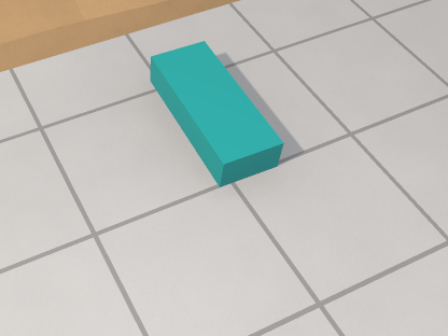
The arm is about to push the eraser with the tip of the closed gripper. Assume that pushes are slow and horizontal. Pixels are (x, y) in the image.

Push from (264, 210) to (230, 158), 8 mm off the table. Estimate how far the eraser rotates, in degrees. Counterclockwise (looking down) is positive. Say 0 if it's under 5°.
0
